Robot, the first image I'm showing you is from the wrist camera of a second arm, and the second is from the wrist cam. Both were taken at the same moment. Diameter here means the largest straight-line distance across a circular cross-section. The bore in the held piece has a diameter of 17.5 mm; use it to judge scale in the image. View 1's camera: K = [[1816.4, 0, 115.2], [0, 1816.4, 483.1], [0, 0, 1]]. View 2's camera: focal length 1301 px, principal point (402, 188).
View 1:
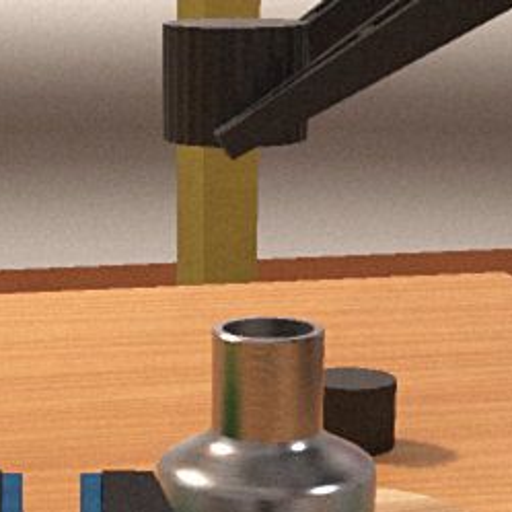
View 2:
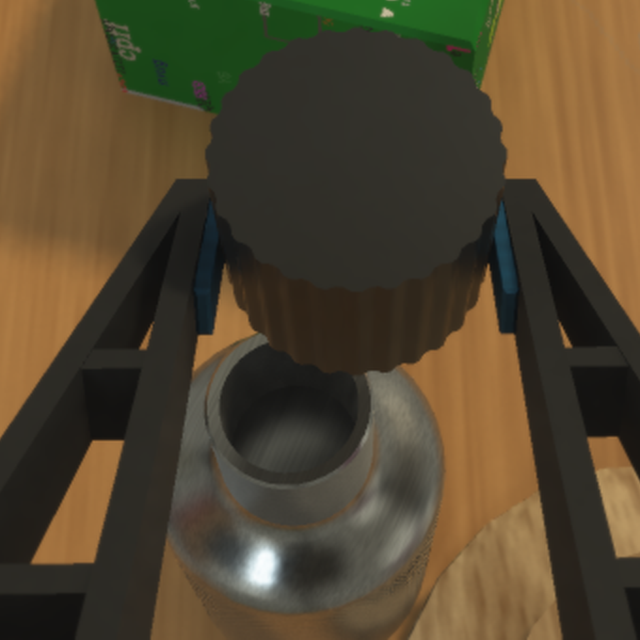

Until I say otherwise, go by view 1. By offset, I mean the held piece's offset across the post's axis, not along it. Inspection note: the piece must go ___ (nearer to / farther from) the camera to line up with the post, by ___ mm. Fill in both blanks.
Nearer to, 5.8 mm
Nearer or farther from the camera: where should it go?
nearer
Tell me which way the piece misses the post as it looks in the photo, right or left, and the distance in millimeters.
Left, 5.4 millimeters
